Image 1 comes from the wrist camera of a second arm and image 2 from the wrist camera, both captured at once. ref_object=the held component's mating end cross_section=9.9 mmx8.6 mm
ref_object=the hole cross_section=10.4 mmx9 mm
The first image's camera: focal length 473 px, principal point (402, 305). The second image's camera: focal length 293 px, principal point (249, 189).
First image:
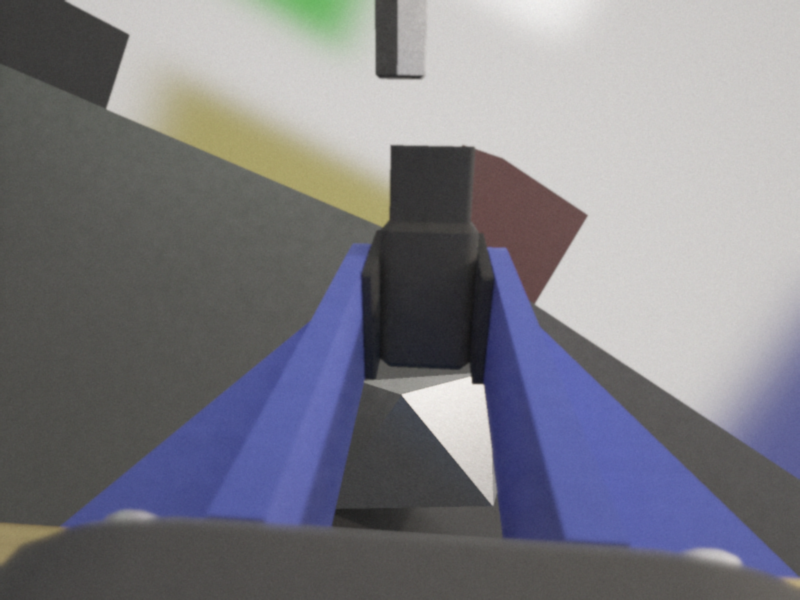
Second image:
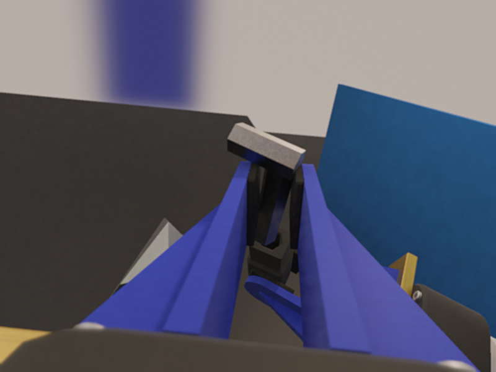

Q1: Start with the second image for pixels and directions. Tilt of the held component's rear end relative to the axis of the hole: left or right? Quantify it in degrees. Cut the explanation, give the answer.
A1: Right, 6 deg
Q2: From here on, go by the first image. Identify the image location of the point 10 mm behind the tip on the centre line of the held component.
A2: (401, 15)
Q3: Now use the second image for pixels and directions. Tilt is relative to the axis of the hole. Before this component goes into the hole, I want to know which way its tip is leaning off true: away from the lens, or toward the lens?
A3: Away from the lens
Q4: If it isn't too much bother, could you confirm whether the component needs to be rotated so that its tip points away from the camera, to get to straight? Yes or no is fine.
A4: No
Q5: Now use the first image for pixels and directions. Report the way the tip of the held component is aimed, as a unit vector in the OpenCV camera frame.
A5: [-0.01, 0.92, 0.40]
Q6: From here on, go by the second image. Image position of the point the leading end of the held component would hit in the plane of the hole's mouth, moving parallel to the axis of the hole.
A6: (264, 249)
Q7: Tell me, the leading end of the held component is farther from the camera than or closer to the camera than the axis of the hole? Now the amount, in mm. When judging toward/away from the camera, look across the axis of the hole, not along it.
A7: Closer, 5 mm
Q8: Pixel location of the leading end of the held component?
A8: (264, 235)
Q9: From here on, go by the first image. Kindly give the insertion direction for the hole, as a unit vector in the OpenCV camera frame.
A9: [-0.02, 0.96, 0.28]
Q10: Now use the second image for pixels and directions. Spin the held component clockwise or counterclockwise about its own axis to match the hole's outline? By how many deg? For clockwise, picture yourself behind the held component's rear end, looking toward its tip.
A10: Counterclockwise, 3 deg
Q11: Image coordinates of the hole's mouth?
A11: (271, 239)
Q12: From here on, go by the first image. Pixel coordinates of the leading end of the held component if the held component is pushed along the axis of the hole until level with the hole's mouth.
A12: (399, 146)
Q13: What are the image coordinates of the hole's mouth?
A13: (432, 147)
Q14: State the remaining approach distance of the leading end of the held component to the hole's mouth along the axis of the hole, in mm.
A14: 12 mm
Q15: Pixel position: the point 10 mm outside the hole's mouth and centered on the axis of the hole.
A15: (435, 88)
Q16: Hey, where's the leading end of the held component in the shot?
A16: (400, 79)
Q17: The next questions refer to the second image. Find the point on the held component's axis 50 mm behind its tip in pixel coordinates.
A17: (284, 150)
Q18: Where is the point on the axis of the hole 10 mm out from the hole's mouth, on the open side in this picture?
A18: (271, 227)
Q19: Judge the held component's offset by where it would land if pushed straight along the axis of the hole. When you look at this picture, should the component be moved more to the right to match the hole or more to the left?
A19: right
